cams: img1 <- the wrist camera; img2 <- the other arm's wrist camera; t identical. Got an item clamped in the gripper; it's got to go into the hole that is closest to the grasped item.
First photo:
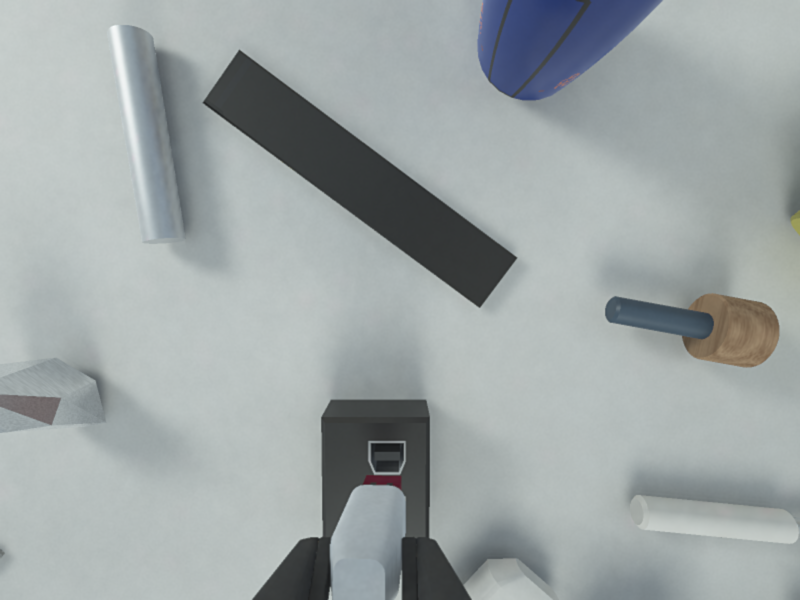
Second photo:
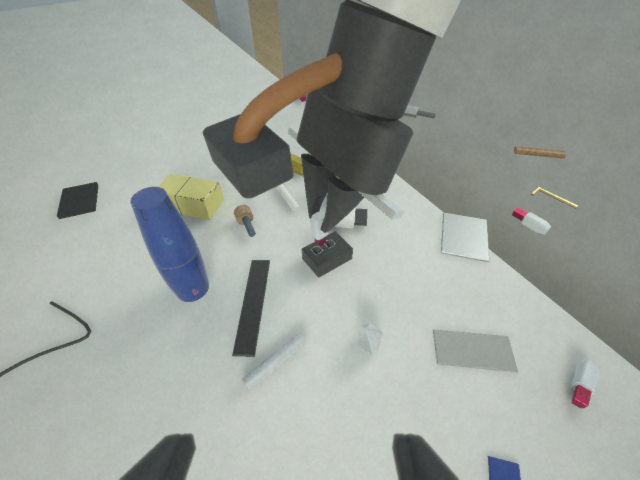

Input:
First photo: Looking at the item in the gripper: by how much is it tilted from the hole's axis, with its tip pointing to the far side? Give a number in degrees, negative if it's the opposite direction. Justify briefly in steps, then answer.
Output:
If it were straight, the item would be seen about 28° from end-on
It's seen about 22° from end-on
Its tail end leans 28 - 22 = 6° to the near side, so its tip points to the far side
=> 6
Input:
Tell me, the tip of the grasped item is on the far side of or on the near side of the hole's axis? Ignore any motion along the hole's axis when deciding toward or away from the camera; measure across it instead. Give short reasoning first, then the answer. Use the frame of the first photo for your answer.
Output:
The first photo: tip at x=384, y=491, hole at x=387, y=457
The second photo: tip at x=320, y=241, hole at x=316, y=250
Let g be the gap along the axis, d the offset away from the first photo's camera, and s the offset to the right in the first photo
s ≈ -0.2 mm
In the first photo it looks 7.2 mm out along the axis: 0.4 g + 0.92 d = 7.2
In the second photo it looks 7.2 mm out along the axis: 0.66 g + 0.37 d + 0.66 s = 7.2
Solving: g = 8.9 mm, d = 4.0 mm
=> Far side
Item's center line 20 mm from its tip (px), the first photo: x=372, y=535
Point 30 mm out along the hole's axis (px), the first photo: x=382, y=530
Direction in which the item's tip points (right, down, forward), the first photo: [0.07, 0.05, 1.00]
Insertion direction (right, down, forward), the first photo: [0.00, -0.06, 1.00]
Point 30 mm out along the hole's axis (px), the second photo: x=316, y=226
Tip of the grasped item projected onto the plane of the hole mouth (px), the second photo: x=320, y=248
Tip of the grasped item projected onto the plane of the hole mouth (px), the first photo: x=385, y=472
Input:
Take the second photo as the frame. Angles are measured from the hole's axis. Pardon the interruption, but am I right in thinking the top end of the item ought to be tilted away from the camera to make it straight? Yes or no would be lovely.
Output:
Yes
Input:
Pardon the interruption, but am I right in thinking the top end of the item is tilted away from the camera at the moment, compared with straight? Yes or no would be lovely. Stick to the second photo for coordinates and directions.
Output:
No
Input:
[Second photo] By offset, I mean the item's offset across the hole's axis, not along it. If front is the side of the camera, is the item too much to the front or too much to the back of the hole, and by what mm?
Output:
Too much to the back, 1.8 mm.
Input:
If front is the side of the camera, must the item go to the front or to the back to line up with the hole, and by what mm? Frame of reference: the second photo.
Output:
To the front, 1.8 mm.
